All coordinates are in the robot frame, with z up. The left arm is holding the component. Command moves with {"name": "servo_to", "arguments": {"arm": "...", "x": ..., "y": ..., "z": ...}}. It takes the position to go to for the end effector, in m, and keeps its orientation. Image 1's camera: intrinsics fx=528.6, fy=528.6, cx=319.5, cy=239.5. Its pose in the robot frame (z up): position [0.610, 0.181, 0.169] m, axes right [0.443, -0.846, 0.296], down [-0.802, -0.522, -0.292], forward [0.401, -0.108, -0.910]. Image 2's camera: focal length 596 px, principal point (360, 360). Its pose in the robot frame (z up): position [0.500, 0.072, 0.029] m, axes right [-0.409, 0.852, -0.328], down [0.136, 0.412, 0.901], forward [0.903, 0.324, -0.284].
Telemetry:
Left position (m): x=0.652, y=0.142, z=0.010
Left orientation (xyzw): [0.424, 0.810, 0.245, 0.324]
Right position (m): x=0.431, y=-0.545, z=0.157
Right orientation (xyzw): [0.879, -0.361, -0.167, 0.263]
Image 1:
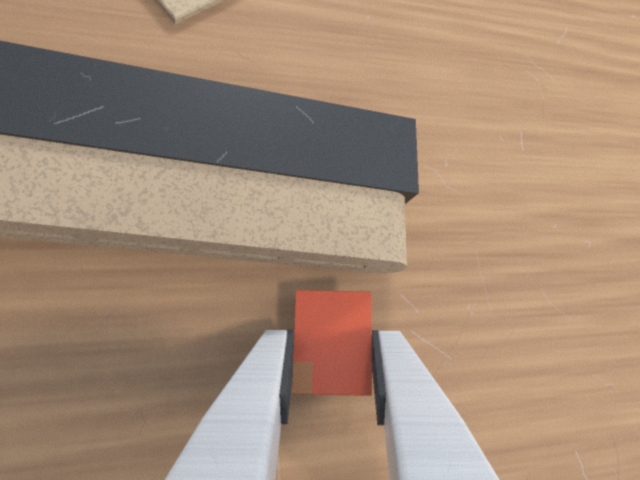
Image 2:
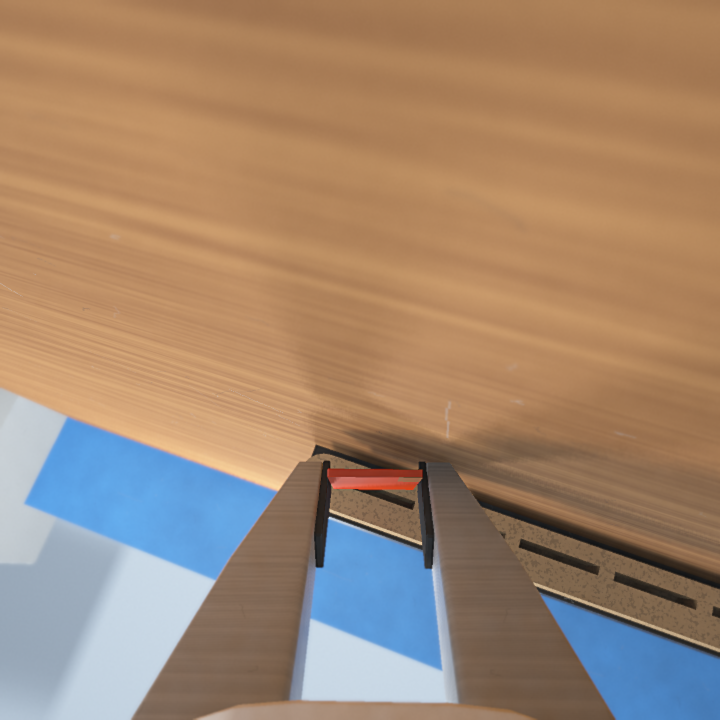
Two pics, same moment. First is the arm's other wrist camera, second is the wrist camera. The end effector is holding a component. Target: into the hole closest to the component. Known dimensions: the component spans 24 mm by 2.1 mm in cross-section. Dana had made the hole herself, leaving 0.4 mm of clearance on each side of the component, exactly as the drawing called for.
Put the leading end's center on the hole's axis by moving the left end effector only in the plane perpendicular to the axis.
{"name": "servo_to", "arguments": {"arm": "left", "x": 0.651, "y": 0.143, "z": 0.011}}
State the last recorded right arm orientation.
[0.879, -0.361, -0.167, 0.263]
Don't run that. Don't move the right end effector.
{"name": "servo_to", "arguments": {"arm": "right", "x": 0.431, "y": -0.545, "z": 0.157}}
